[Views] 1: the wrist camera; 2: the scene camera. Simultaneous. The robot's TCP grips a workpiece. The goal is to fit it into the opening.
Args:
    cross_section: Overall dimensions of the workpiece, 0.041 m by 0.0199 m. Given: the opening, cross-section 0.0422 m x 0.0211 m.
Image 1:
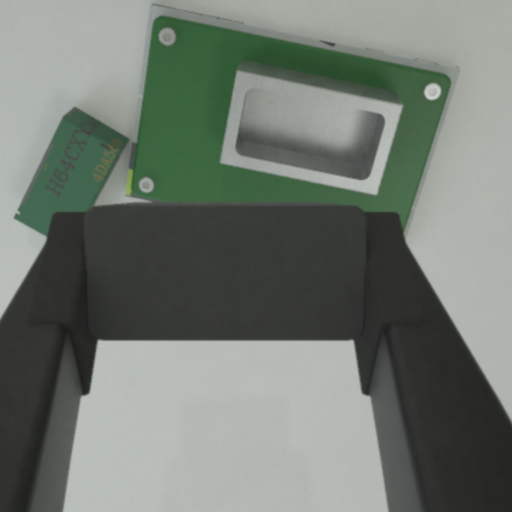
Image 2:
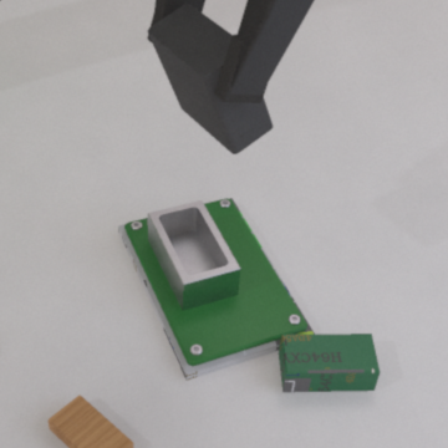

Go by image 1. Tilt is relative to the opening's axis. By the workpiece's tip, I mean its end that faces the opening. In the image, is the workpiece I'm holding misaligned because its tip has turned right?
No

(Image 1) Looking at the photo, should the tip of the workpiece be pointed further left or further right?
It should be pointed further right.

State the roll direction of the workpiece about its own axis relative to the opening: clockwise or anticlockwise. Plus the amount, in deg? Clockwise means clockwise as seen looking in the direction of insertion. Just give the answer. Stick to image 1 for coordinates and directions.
11 deg anticlockwise

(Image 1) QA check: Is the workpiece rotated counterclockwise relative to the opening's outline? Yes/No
Yes

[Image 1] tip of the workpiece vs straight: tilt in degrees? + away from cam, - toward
+20°

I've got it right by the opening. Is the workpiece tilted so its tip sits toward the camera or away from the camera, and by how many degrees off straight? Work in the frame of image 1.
Tip away from the camera, 20°

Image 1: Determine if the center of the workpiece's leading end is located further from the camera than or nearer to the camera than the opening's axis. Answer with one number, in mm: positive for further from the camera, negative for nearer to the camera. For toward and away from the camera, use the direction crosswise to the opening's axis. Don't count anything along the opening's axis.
2.9

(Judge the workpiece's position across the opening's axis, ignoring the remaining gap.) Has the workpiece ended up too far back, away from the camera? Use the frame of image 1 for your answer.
Yes

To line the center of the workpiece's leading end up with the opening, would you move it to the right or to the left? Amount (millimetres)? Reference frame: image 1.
17.4 mm right
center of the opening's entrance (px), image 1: (309, 135)
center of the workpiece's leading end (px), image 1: (225, 251)
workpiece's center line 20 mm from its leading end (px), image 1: (225, 261)
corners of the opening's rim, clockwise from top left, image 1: (246, 85), (387, 115), (368, 182), (233, 154)
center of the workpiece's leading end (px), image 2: (225, 117)
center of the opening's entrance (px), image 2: (192, 239)
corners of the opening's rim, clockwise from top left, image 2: (157, 215), (197, 205), (230, 264), (188, 276)
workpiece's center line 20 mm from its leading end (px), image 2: (211, 80)
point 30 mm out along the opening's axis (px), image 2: (194, 193)
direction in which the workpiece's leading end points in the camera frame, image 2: [0.25, 0.61, 0.75]
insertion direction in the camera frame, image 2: [-0.07, 0.71, 0.70]
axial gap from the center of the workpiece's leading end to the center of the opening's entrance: 84.3 mm
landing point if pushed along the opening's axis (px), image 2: (216, 261)
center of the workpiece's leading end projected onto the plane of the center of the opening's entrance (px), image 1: (250, 140)
